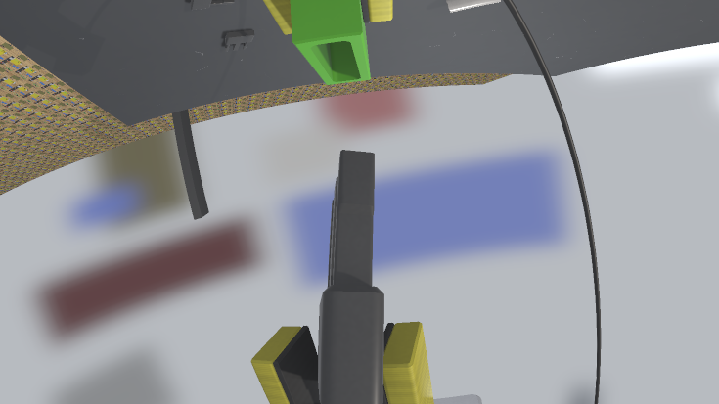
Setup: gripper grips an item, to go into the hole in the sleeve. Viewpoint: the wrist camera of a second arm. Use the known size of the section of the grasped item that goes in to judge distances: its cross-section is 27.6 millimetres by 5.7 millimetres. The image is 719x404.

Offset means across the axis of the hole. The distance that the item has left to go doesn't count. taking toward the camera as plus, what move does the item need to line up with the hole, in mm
-5 mm
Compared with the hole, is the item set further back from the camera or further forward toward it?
Further forward
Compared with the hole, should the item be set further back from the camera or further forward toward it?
Further back
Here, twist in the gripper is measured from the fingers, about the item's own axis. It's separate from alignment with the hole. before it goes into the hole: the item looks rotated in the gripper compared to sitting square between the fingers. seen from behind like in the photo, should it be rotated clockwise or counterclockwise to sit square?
counterclockwise
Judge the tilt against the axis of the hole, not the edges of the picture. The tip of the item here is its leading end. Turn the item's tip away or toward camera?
toward
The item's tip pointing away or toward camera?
away
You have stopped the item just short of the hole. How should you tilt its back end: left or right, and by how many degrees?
Right, 8.0°
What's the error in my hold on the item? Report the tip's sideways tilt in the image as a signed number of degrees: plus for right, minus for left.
8.0°
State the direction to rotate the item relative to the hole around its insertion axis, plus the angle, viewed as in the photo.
counterclockwise, 12.9°
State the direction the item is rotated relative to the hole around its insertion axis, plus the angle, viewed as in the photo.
clockwise, 12.9°
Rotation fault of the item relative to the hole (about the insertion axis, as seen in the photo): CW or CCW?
CW
